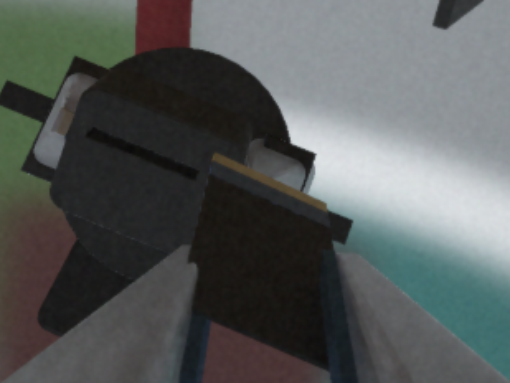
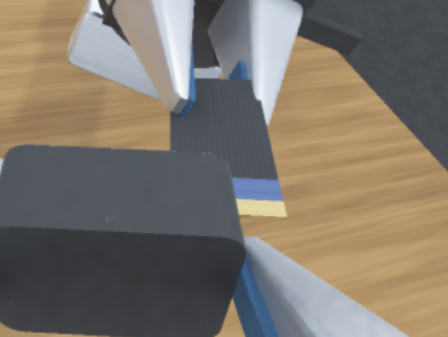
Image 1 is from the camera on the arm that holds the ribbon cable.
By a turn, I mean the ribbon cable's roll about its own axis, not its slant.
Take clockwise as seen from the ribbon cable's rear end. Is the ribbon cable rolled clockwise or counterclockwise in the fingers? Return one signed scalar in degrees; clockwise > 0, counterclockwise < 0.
23
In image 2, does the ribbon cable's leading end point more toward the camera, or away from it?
toward
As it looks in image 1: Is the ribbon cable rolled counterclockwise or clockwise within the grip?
clockwise
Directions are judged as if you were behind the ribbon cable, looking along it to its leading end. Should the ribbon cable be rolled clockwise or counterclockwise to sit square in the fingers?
counterclockwise
